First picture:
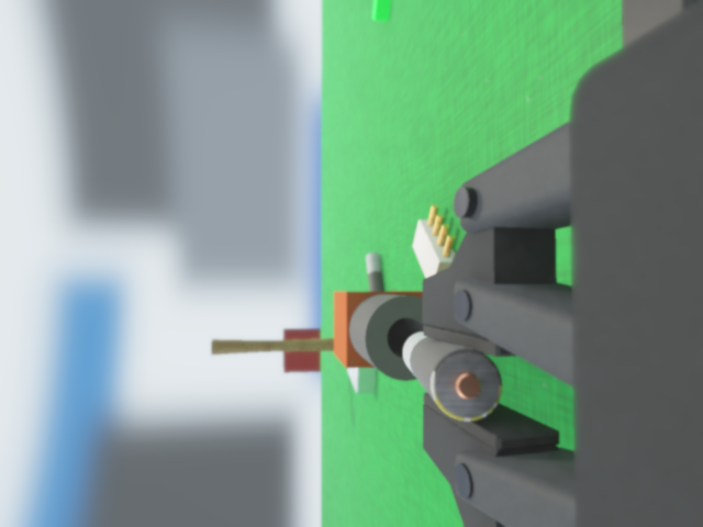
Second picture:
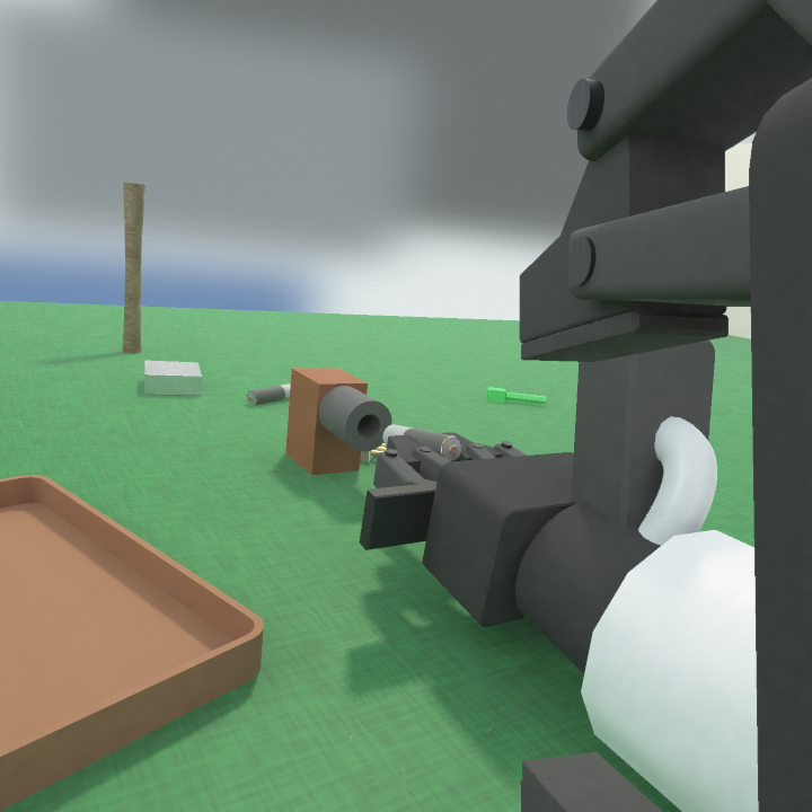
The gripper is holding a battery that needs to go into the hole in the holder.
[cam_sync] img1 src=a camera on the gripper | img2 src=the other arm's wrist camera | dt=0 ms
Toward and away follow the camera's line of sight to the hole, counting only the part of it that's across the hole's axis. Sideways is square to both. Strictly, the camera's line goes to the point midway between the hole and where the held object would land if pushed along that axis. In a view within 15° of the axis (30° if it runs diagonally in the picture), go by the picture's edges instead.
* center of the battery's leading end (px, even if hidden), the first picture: (424, 353)
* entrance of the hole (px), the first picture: (406, 338)
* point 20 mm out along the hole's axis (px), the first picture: (429, 346)
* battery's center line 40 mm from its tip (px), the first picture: (461, 380)
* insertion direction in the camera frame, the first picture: [-0.16, 0.05, 0.99]
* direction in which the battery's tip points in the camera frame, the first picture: [0.03, 0.09, 1.00]
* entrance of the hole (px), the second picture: (369, 426)
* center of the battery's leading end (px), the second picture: (392, 436)
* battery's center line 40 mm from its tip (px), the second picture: (445, 447)
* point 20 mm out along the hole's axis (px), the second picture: (389, 438)
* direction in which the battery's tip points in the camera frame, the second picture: [-0.55, -0.08, 0.83]
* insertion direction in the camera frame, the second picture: [-0.51, -0.26, 0.82]
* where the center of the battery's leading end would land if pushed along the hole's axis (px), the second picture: (367, 421)
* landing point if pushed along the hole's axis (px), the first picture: (398, 341)
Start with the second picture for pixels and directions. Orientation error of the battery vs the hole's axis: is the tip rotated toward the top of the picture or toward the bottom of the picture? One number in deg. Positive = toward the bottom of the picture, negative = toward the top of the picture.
10.1
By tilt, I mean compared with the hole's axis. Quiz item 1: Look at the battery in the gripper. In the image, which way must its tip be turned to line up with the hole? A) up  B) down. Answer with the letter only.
A
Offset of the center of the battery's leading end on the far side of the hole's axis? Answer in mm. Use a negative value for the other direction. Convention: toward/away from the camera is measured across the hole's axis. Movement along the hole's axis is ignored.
-2.3
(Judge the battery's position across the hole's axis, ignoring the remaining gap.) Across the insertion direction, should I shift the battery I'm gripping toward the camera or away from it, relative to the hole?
I should shift it away from the camera.
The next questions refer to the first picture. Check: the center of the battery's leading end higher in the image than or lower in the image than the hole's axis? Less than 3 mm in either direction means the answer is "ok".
ok
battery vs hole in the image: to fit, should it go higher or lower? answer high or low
high
